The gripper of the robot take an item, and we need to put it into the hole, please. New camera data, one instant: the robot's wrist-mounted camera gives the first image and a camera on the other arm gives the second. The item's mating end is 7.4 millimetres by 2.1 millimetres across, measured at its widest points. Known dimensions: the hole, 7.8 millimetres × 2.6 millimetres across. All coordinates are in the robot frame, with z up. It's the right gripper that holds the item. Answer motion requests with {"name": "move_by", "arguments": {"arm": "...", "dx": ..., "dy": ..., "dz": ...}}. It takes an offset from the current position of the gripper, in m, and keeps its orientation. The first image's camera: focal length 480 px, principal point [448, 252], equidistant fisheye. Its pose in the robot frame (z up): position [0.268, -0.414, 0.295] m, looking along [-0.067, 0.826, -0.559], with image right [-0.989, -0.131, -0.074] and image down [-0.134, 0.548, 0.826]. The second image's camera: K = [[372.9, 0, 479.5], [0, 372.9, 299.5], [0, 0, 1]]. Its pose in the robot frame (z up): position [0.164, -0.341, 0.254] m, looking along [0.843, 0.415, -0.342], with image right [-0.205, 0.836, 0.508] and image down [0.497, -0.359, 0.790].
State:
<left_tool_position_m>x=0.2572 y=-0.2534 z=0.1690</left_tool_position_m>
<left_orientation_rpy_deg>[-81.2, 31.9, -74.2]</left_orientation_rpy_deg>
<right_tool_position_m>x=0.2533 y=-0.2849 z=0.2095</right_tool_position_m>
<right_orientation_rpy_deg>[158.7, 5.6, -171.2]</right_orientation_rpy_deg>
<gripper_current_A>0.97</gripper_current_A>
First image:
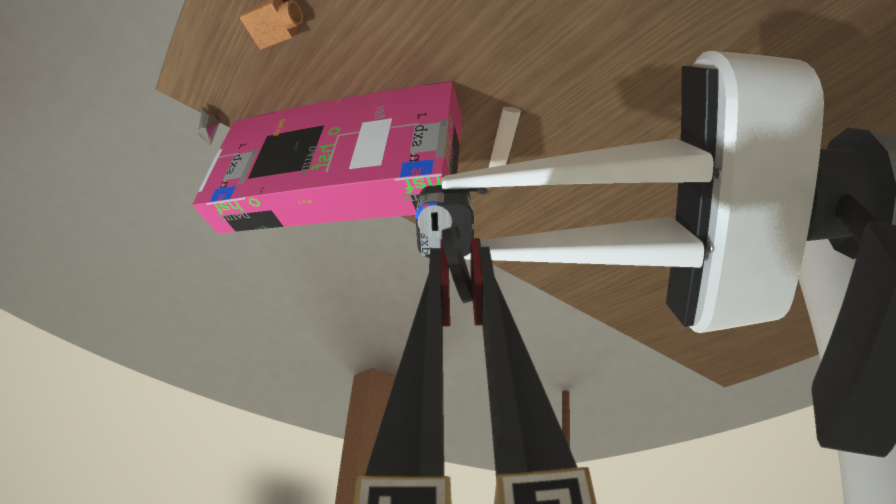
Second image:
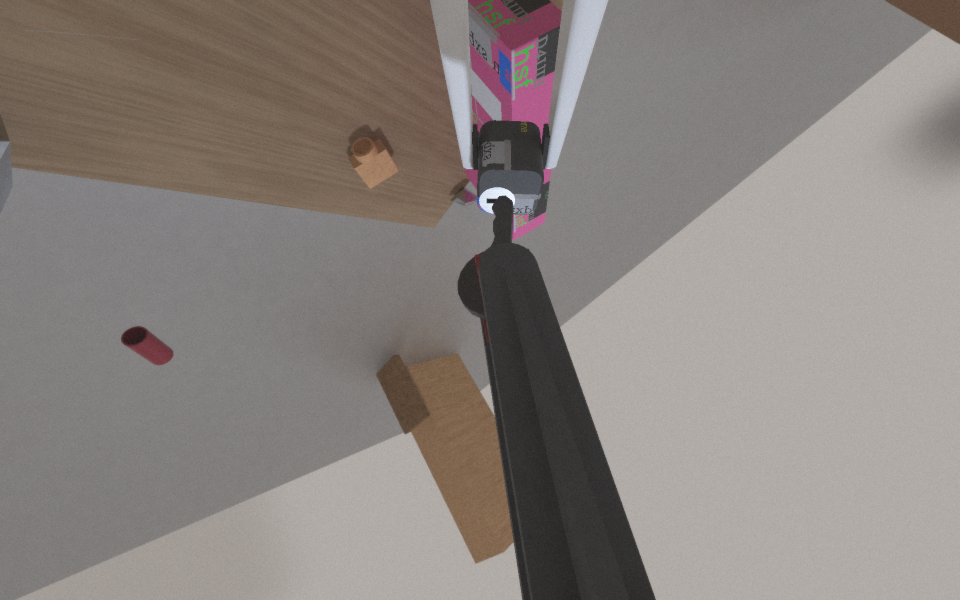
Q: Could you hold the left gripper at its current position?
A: {"name": "move_by", "arguments": {"arm": "left", "dx": 0.0000, "dy": 0.0000, "dz": 0.0000}}
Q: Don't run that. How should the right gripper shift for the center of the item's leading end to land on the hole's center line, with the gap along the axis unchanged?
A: {"name": "move_by", "arguments": {"arm": "right", "dx": 0.0083, "dy": 0.0000, "dz": 0.0000}}
